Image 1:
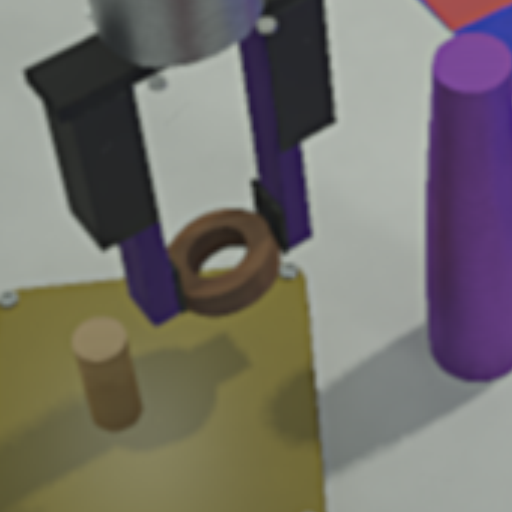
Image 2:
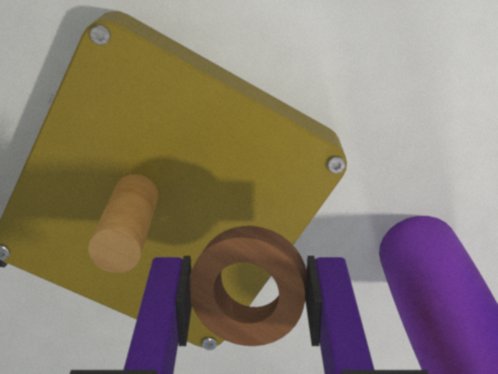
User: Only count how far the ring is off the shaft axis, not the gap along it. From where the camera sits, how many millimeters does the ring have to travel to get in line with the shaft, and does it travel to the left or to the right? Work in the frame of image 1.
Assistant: 42.1 mm, to the left

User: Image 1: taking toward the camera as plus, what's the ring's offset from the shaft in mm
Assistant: -10.3 mm

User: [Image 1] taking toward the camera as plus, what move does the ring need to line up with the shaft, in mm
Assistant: +10.3 mm

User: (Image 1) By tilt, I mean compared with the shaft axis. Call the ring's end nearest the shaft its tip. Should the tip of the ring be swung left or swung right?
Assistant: It should be swung left.

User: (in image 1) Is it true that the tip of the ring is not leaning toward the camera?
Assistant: No

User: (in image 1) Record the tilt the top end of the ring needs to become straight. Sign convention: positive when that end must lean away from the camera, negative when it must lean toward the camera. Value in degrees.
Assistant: -6.1°

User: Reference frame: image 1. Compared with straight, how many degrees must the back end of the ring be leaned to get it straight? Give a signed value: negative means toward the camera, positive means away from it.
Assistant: -6.1°
